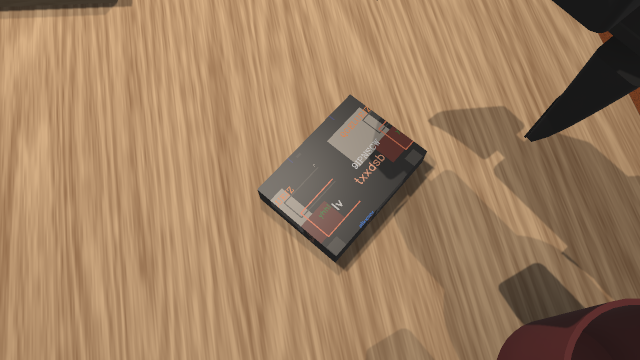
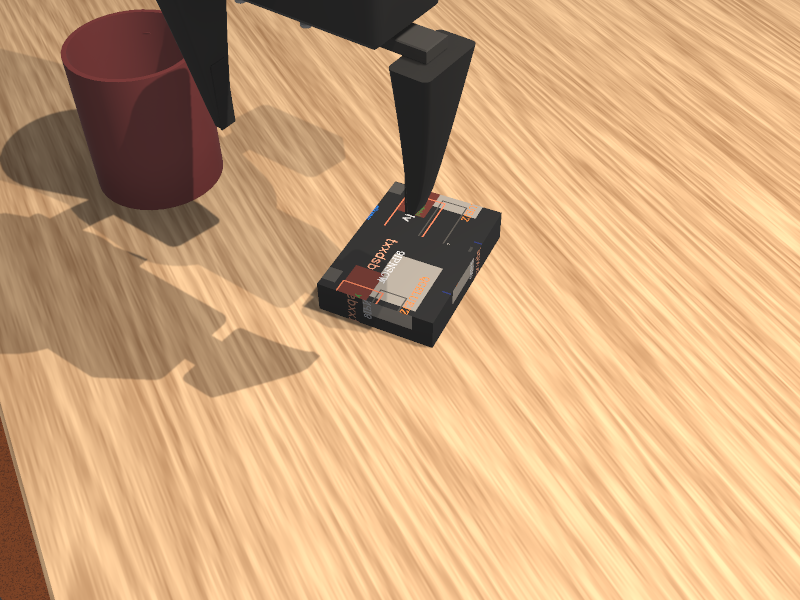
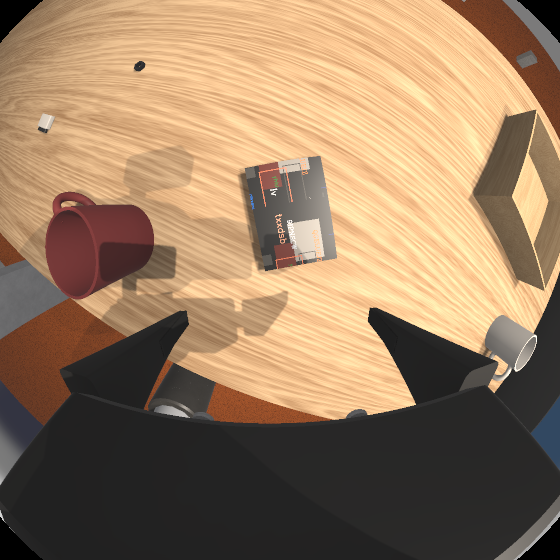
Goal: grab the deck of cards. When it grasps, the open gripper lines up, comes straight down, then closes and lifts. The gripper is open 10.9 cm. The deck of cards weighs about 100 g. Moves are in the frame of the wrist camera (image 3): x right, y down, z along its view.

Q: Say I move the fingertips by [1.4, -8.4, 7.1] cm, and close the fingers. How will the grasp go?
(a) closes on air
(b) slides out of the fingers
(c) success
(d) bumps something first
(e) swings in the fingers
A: c

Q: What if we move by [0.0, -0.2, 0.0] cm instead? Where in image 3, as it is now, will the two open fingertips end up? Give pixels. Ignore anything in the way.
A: [187, 314] and [368, 311]

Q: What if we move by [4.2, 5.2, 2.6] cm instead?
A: [261, 381] and [398, 370]

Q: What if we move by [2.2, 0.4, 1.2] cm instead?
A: [227, 321] and [391, 316]

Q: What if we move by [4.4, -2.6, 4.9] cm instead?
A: [265, 275] and [393, 274]

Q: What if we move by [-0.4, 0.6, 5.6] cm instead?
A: [209, 313] and [339, 312]

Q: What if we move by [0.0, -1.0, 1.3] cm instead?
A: [195, 298] and [361, 295]

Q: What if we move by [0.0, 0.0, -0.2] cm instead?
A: [186, 317] and [369, 314]

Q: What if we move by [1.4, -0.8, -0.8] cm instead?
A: [205, 305] and [394, 301]
